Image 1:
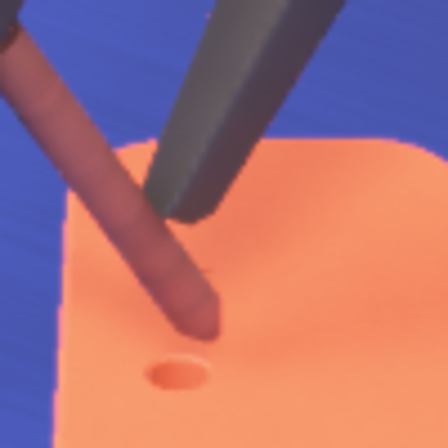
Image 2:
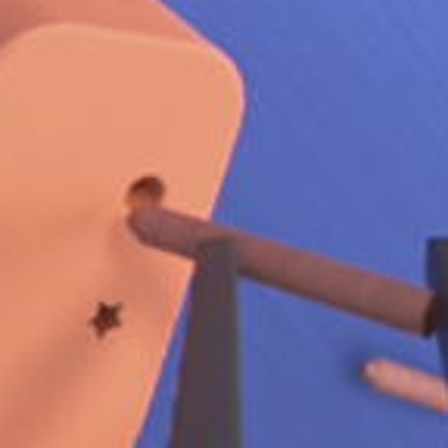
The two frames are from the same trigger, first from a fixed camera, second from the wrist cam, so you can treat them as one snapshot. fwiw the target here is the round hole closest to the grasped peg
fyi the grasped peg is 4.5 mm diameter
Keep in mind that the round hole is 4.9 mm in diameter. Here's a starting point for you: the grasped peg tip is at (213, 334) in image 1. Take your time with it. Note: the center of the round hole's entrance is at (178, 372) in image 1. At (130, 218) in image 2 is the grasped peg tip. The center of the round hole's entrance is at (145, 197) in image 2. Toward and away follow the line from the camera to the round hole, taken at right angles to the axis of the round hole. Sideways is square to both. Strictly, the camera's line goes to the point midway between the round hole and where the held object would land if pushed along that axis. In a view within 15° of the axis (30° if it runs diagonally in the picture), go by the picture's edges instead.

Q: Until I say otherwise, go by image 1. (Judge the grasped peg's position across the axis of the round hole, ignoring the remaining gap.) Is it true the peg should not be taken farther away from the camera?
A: Yes

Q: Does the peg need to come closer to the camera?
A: Yes.

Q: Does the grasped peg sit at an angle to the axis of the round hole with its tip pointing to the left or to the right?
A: right

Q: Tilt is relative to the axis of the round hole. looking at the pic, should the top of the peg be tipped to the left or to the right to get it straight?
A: right

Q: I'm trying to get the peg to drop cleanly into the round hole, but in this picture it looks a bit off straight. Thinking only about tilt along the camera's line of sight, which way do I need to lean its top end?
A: Away from the camera

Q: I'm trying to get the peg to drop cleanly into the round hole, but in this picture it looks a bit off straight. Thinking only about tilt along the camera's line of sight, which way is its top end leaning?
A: Toward the camera

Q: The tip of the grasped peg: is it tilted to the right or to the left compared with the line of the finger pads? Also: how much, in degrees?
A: 56.9° right

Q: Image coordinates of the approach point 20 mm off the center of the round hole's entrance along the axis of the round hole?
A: (174, 156)

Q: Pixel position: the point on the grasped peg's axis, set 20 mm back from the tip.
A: (95, 174)

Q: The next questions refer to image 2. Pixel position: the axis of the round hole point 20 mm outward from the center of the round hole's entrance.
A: (228, 290)

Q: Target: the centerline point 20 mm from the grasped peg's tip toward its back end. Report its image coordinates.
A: (286, 268)

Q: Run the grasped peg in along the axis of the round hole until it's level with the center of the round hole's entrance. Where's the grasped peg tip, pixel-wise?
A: (120, 207)

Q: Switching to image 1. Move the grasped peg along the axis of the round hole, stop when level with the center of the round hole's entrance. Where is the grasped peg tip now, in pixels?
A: (213, 362)

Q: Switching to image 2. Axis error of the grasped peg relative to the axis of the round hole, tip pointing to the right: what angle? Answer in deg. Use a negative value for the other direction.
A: -25.5

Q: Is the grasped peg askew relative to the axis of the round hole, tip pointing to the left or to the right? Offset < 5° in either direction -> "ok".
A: left
